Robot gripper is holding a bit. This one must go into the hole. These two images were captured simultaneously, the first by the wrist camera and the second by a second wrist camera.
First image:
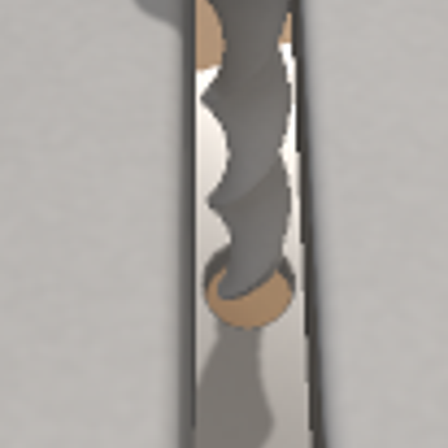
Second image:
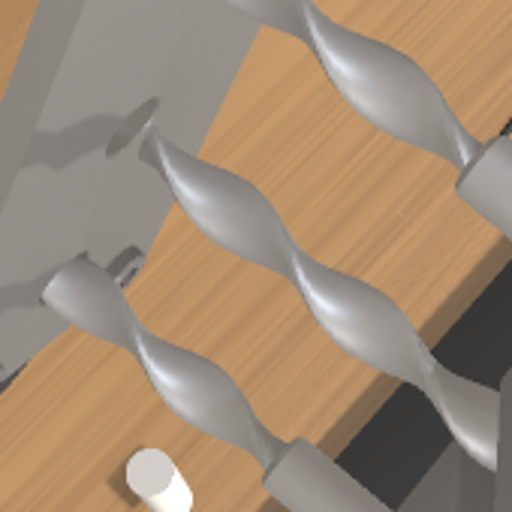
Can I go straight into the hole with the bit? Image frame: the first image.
Yes. It's lined up and straight, so push it straight in.
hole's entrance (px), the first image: (248, 283)
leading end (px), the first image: (250, 272)
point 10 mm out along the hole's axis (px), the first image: (246, 209)
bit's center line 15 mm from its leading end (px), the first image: (247, 155)
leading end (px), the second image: (149, 143)
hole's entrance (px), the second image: (133, 128)
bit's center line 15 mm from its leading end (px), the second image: (313, 279)
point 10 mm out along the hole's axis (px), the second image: (241, 218)
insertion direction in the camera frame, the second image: [-0.77, -0.63, 0.06]
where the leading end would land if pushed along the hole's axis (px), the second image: (132, 129)
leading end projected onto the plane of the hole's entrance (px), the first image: (250, 283)
